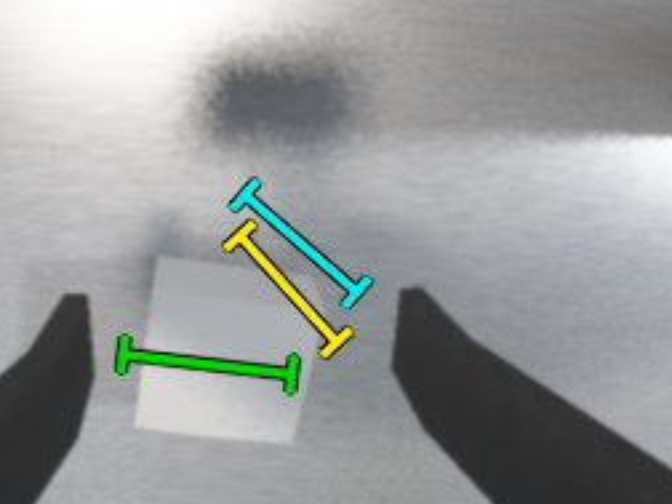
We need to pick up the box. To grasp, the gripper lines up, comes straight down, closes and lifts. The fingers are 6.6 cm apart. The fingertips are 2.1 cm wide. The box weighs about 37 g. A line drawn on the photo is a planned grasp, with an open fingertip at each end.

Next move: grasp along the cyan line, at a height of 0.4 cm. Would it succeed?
No
